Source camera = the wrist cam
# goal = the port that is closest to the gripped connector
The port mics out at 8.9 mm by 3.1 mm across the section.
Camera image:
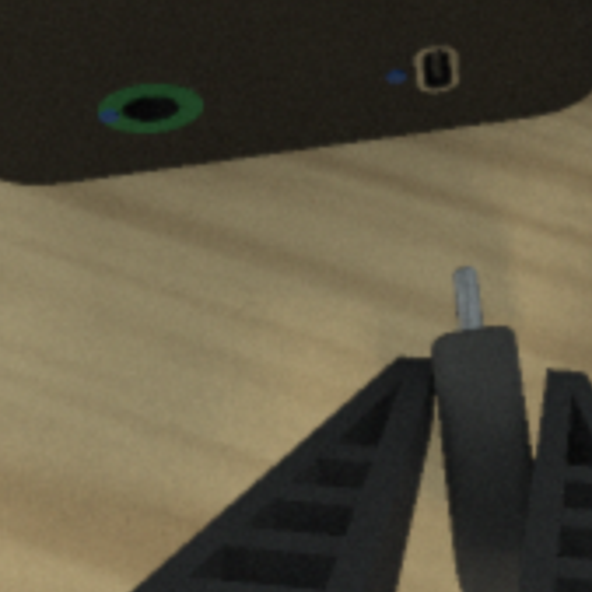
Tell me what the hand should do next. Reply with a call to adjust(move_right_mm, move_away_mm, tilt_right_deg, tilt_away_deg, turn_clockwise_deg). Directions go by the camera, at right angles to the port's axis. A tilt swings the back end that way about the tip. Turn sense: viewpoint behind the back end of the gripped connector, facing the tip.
adjust(-0.1, -0.1, 0, 0, 0)
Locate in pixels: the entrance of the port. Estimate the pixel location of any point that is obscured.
(437, 69)
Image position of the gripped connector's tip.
(465, 281)
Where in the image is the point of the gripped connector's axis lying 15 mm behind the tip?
(484, 438)
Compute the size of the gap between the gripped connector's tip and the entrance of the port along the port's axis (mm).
23 mm
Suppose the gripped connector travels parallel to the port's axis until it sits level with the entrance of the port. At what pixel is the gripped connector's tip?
(438, 69)
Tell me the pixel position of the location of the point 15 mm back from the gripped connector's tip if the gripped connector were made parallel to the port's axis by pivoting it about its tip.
(485, 438)
